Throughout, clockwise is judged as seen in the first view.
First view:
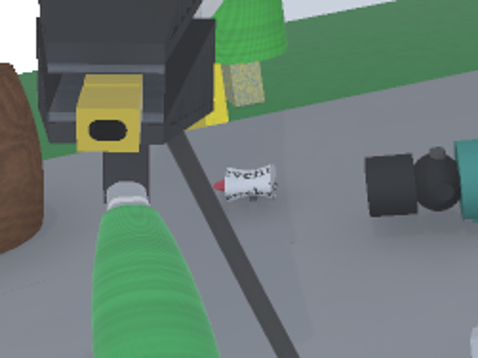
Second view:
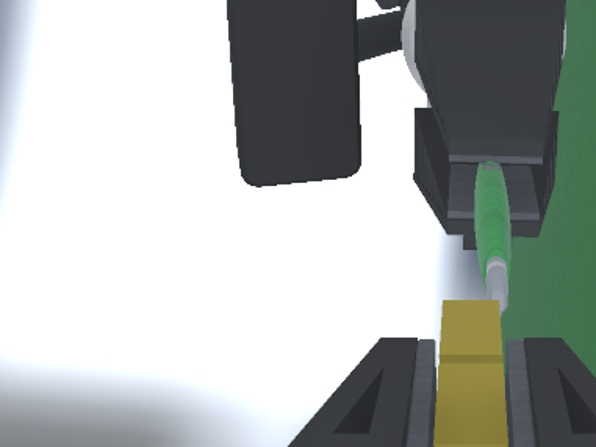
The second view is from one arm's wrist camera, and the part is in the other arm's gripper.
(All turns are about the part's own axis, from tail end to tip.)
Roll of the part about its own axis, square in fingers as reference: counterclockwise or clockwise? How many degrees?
0°
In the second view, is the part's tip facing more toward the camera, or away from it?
Toward
